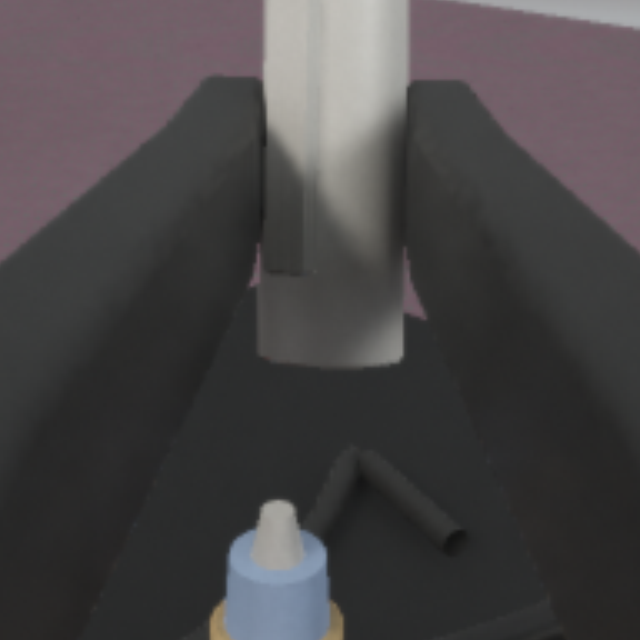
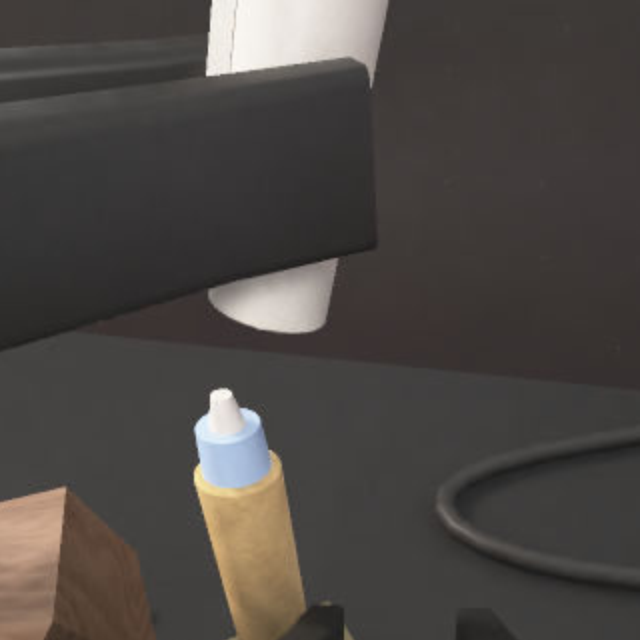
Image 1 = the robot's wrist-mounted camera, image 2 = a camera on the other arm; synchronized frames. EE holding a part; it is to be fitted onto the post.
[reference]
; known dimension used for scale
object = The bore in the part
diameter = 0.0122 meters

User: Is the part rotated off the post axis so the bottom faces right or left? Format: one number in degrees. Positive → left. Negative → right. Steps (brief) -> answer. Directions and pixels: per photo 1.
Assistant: Bottom at (330, 356)
30 mm back along its center line: (335, 67)
If it were straight, that would be at (335, 76)
The difference has a component of 2.0 px right
At about 9.84 px/mm, that's 2.0 / 9.84 = 0.2 mm
Its rear end leans asin(0.2 / 30) = 0° that way
Answer: 0
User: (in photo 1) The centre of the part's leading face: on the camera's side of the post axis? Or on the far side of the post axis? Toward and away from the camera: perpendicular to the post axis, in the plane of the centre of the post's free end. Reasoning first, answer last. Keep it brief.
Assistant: Photo 1: bottom at (330, 356), post at (278, 509)
Photo 2: bottom at (268, 309), post at (220, 394)
Let g be the gap along the axis, d the offset away from photo 1's camera, and s the offset to the right in photo 1
s ≈ 5.1 mm
In photo 1 it looks 15.1 mm out along the axis: 0.84 g + 0.54 d - 0.01 s = 15.1
In photo 2 it looks 8.3 mm across the axis (right is positive): 0.99 d + 0.12 s = 8.3
Solving: g = 13.0 mm, d = 7.8 mm
Answer: Far side
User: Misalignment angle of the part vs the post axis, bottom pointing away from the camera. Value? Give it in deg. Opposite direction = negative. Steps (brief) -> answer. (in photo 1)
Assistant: If it were straight, the part would be seen about 63° from end-on
It's seen about 81° from end-on
Its rear end leans 81 - 63 = 18° away from the camera, so its bottom points towards the camera
Answer: -18
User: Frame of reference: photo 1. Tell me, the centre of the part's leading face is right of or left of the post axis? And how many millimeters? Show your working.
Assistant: Bottom at (330, 356), post at (278, 509)
Gap along the axis ≈ 13.1 mm
Pushed straight on, it lands at (328, 468)
Its miss has a component of 49.5 px right
Scale that way ≈ 9.68 px/mm
Offset = 49.5 / 9.68 = 5.1 mm
Answer: 5.1 mm right
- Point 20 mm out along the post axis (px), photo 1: (279, 326)
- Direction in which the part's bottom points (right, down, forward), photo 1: [-0.02, 1.00, -0.06]
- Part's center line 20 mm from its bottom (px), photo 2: (293, 134)
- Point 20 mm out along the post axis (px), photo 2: (189, 252)
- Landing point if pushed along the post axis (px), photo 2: (282, 399)
